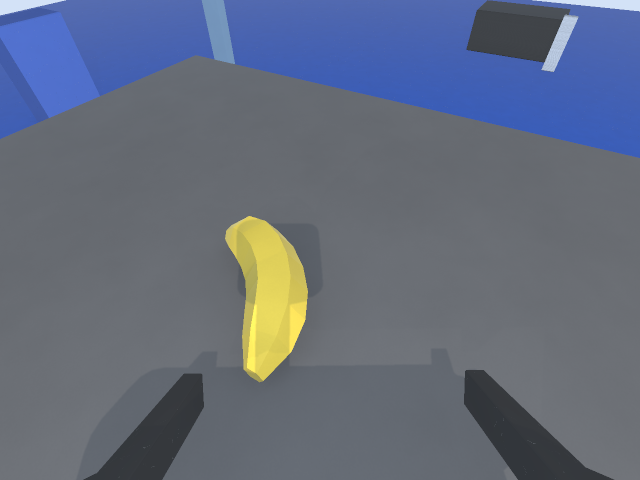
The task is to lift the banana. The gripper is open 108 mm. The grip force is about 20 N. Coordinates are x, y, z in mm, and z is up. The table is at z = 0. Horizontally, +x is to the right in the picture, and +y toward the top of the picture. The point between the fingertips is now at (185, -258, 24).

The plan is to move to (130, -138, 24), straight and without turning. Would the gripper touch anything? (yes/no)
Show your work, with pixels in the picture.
Path of the gripper's tip: (333, 389) to (244, 202)
Height above the table: 24 mm to 24 mm
Nothing is in the way.
Answer: no
